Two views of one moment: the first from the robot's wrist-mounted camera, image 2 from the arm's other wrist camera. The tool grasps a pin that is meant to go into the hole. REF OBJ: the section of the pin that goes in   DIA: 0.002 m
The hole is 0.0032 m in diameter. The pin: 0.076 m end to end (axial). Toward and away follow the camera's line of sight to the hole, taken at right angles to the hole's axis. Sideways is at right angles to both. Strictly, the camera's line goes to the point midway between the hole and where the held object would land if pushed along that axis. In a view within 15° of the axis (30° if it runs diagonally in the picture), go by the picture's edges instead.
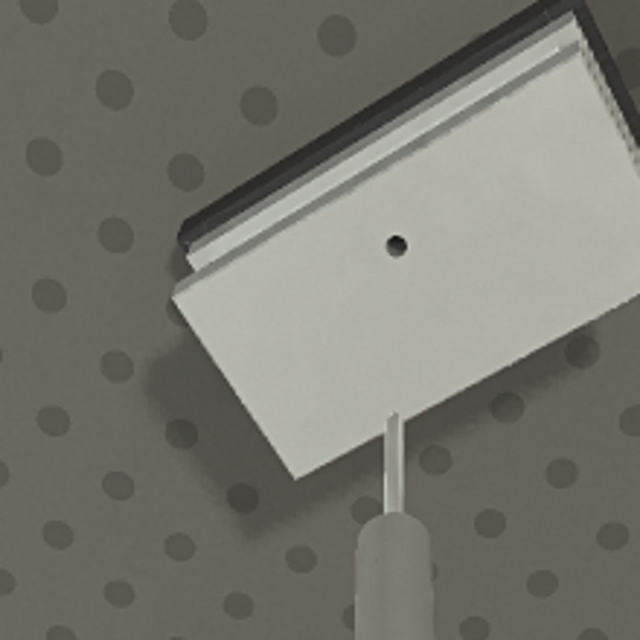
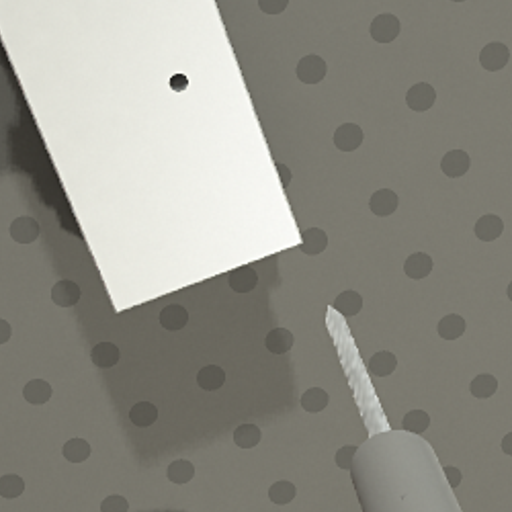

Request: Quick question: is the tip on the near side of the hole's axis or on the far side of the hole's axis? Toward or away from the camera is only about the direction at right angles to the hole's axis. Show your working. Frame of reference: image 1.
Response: Image 1: tip at x=394, y=412, hole at x=396, y=246
Image 2: tip at x=329, y=306, hole at x=178, y=82
Let g be the gap along the axis, d the offset away from image 1's camera, and s the offset to the right in image 1
s ≈ 1.6 mm
In image 1 it looks 17.1 mm out along the axis: 0.33 g + 0.95 d - 0.01 s = 17.1
In image 2 it looks 28.0 mm out along the axis: 0.31 g - 0.6 d + 0.74 s = 28.0
Solving: g = 72.6 mm, d = -7.2 mm
Final answer: near side
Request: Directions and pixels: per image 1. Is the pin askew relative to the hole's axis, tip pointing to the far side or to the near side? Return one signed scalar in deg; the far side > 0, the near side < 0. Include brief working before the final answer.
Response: If it were straight, the pin would be seen about 24° from end-on
It's seen about 27° from end-on
Its back end leans 27 - 24 = 3° to the far side, so its tip points to the near side
Final answer: -3
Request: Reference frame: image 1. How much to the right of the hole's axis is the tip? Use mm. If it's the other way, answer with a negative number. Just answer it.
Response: 1.6
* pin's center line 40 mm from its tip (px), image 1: x=394, y=619
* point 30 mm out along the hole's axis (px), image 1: x=388, y=324
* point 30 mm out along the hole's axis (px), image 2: x=206, y=142
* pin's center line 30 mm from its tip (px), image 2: x=402, y=489
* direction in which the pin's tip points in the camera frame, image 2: [0.00, -0.28, 0.96]
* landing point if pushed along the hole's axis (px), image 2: x=217, y=101
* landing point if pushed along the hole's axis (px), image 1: x=411, y=197
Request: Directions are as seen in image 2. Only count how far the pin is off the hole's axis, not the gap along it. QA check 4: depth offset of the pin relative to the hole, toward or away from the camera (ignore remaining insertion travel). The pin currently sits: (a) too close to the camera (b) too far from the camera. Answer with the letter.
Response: b
